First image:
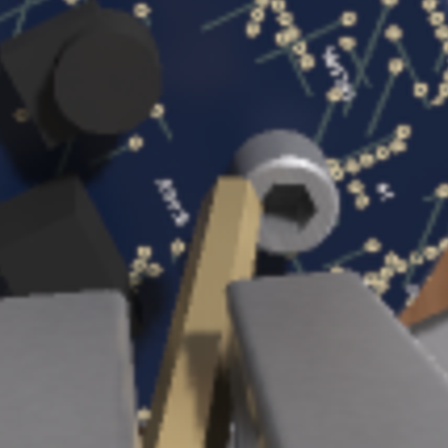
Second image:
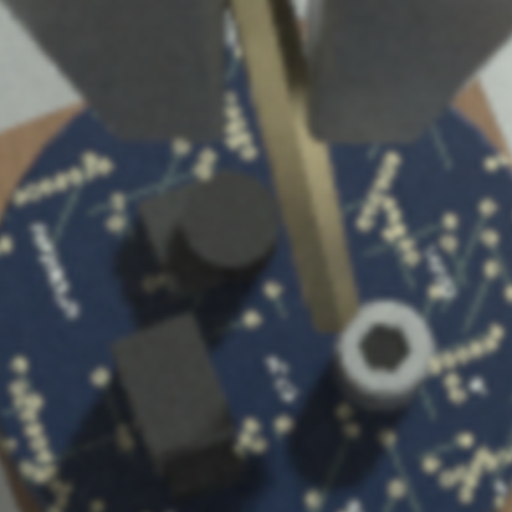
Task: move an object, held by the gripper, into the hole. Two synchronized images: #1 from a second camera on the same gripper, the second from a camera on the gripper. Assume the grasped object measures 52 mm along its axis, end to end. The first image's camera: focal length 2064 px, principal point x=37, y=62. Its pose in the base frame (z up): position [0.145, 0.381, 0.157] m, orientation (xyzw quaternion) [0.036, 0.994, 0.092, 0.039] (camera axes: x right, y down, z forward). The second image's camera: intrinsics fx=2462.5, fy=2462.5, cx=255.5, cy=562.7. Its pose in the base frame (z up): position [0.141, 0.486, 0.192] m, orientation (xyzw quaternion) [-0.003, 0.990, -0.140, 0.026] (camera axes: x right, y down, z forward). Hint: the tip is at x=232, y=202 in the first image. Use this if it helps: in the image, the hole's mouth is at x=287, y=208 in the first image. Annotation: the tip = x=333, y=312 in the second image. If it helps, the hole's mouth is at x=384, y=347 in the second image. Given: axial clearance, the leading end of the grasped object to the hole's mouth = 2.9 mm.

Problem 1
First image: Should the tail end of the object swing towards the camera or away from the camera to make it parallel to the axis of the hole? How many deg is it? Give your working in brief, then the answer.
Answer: Tip at x=232, y=202
30 mm back along its center line: x=205, y=341
If it were straight, that would be at x=279, y=411
The difference has a component of 81.6 px towards the camera
At about 16.62 px/mm, that's 81.6 / 16.62 = 4.9 mm
Its tail end leans asin(4.9 / 30) = 9° that way, so its tip points away from the camera
Answer: 9 degrees away
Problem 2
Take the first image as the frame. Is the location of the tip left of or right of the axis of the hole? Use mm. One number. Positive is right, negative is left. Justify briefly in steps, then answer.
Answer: Tip at x=232, y=202, hole at x=287, y=208
Gap along the axis ≈ 2.9 mm
Pushed straight in, it lands at x=228, y=186
Its miss has a component of 51.2 px left
Scale that way ≈ 14.43 px/mm
Offset = 51.2 / 14.43 = 3.5 mm
Answer: -3.5
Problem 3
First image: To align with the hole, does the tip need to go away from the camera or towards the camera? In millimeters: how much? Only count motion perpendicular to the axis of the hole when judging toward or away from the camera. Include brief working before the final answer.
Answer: The first image: tip at x=232, y=202, hole at x=287, y=208
The second image: tip at x=333, y=312, hole at x=384, y=347
Let g be the gap along the axis, d the offset away from the first image's camera, and s the offset to the right in the first image
s ≈ -3.5 mm
In the first image it looks -1.4 mm out along the axis: 0.4 g + 0.92 d + 0.03 s = -1.4
In the second image it looks 1.7 mm out along the axis: 0.23 g - 0.89 d + 0.39 s = 1.7
Solving: g = 2.9 mm, d = -2.7 mm
Answer: 2.7 mm away
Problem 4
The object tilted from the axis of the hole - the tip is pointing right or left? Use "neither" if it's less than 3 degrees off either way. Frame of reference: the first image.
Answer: Right
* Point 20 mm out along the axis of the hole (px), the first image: x=323, y=335
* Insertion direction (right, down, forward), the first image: [0.00, -0.32, 0.95]
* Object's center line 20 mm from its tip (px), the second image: x=307, y=199
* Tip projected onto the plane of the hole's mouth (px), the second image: x=332, y=321
